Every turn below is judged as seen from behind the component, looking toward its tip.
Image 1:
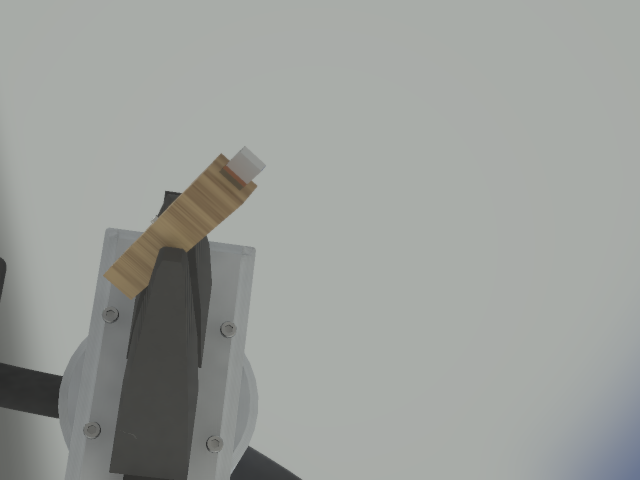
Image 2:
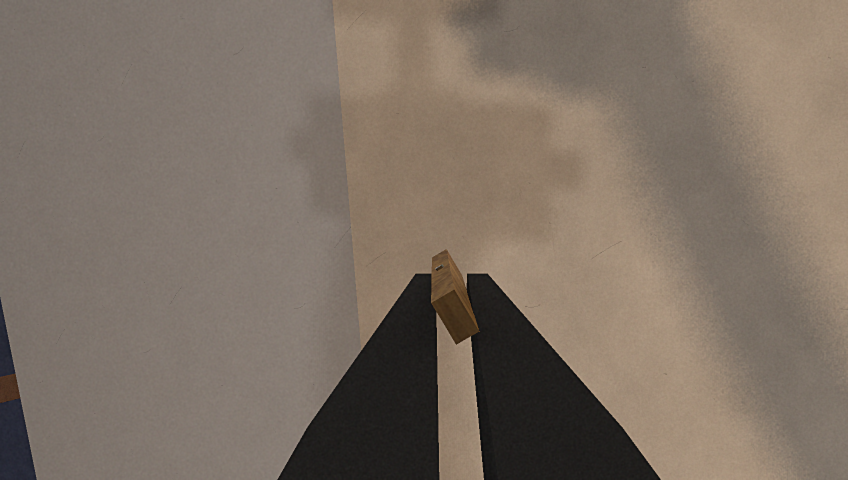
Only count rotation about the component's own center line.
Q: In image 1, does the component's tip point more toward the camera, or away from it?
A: Toward

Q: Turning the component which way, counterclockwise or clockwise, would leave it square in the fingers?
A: Clockwise
